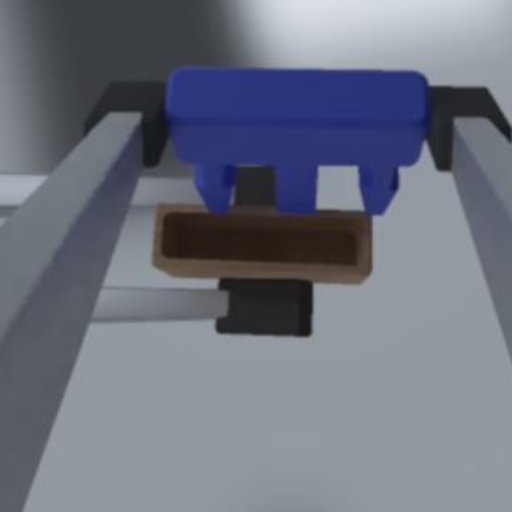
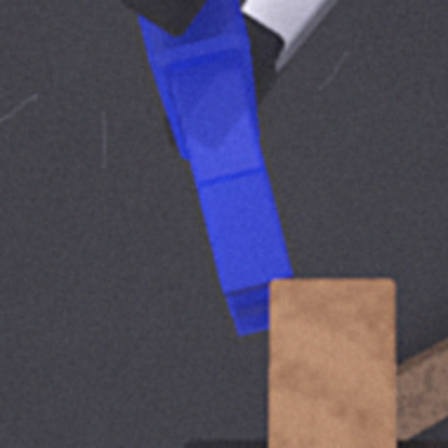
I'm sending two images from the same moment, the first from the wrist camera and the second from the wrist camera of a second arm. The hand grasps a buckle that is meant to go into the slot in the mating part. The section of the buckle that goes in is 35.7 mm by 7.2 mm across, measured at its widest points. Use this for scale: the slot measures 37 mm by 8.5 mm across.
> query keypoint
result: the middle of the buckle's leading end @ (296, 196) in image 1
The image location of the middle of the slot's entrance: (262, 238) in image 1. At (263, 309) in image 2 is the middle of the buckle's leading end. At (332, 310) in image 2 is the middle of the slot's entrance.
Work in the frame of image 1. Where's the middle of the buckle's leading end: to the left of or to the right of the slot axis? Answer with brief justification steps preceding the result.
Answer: Leading end at (296, 196), slot at (262, 238)
Gap along the axis ≈ 1.1 mm
Pushed straight in, it lands at (296, 197)
Its miss has a component of 34.0 px to the right
Scale that way ≈ 5.43 px/mm
Offset = 34.0 / 5.43 = 6.3 mm
Answer: right
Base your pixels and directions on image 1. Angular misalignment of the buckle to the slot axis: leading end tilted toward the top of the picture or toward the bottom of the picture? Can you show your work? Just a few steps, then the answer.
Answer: Leading end at (296, 196)
30 mm back along its center line: (297, 120)
If it were straight, that would be at (295, 165)
The difference has a component of 47.0 px toward the top of the picture
At about 6.35 px/mm, that's 47.0 / 6.35 = 7.4 mm
Its back end leans asin(7.4 / 30) = 14° that way, so its leading end points toward the bottom of the picture
Answer: down
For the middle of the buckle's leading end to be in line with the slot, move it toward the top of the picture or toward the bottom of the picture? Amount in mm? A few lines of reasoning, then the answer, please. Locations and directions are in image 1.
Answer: Leading end at (296, 196), slot at (262, 238)
Gap along the axis ≈ 1.1 mm
Pushed straight in, it lands at (296, 197)
Its miss has a component of 41.2 px toward the top of the picture
Scale that way ≈ 5.49 px/mm
Offset = 41.2 / 5.49 = 7.5 mm
Answer: down, 7.5 mm
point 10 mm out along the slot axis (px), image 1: (260, 231)
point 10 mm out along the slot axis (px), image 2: (332, 219)
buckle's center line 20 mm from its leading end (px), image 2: (220, 139)
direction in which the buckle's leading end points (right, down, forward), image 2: [0.25, 0.97, -0.08]
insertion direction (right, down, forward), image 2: [0.00, 1.00, -0.09]
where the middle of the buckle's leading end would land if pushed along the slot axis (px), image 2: (263, 318)
